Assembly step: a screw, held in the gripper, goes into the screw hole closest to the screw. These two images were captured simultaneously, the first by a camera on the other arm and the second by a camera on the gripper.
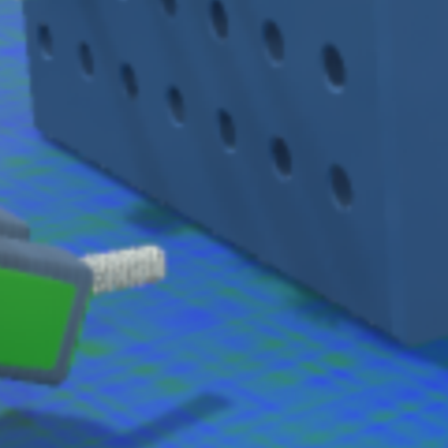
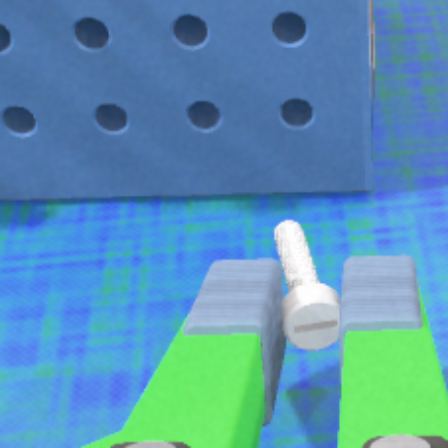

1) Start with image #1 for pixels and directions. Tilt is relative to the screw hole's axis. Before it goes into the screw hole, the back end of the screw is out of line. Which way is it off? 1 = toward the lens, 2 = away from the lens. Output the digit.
1
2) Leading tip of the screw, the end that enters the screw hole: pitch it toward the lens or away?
Toward the lens
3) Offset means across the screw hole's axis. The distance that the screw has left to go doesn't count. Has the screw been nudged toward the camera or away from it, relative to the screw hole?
Away from it
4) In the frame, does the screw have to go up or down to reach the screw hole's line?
It has to go up in the frame.
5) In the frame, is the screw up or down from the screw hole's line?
It's down from the line in the frame.
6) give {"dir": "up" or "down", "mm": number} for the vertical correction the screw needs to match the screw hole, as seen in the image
{"dir": "up", "mm": 3.3}
